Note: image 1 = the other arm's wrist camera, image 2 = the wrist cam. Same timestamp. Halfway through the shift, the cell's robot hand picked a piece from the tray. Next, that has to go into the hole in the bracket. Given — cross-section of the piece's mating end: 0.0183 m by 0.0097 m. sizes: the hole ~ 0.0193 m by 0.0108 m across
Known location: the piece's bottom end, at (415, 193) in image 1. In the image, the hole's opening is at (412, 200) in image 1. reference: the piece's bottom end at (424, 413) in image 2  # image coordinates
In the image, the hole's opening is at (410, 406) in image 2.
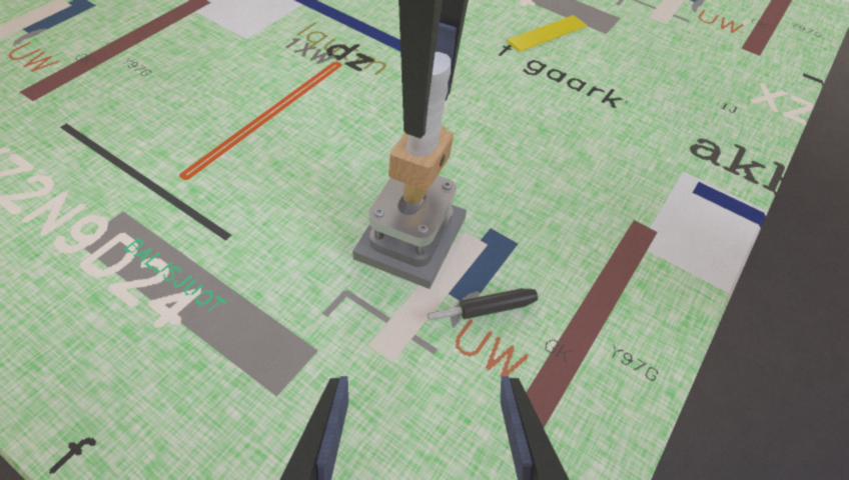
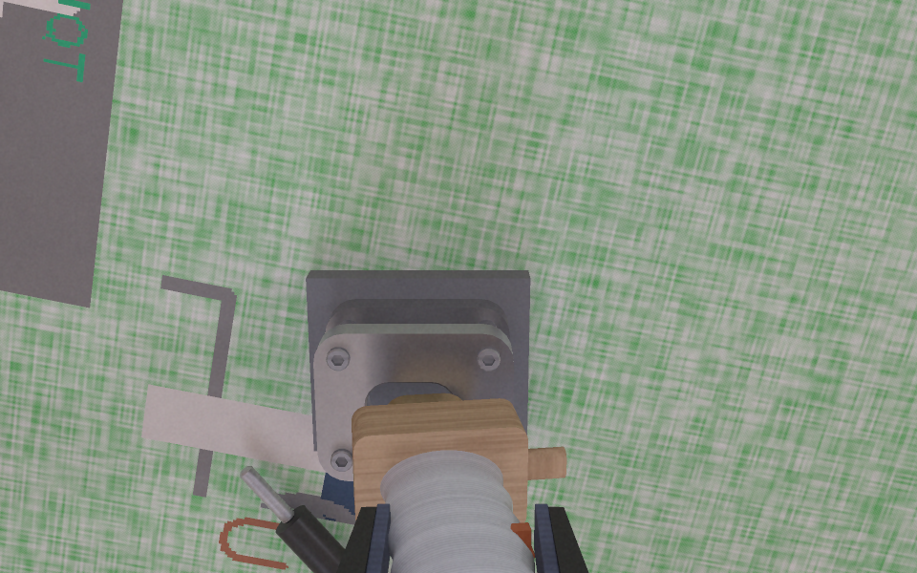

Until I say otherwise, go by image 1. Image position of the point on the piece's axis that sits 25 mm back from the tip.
(421, 154)
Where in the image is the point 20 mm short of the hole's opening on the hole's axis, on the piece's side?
(413, 173)
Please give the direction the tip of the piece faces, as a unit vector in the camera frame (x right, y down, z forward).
[-0.12, 0.69, 0.71]
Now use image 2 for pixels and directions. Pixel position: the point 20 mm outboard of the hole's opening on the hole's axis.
(405, 447)
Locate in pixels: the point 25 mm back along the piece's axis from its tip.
(438, 467)
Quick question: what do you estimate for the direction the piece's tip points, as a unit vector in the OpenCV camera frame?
[-0.14, -0.28, 0.95]
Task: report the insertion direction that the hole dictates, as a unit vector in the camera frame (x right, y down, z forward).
[0.00, -0.28, 0.96]
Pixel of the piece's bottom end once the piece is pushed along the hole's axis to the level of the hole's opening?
(425, 409)
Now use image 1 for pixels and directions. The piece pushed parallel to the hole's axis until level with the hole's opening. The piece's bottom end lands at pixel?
(415, 196)
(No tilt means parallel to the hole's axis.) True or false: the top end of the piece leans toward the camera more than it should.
False
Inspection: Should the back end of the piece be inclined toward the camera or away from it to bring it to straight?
The back end should be inclined 7.4° toward the camera.
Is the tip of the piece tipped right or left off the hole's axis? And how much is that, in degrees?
left, 3.0°
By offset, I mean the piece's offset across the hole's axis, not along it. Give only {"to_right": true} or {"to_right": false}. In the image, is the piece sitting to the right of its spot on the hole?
{"to_right": true}
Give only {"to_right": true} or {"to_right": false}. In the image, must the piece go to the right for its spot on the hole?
{"to_right": false}
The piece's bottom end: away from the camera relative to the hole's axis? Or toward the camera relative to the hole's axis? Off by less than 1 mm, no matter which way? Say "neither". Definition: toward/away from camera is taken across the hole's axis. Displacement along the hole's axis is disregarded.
away
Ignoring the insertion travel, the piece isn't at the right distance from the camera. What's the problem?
It's too far from the camera.
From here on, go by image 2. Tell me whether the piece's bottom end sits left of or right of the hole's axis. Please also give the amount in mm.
right, 3.3 mm
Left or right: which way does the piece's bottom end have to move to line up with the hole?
left
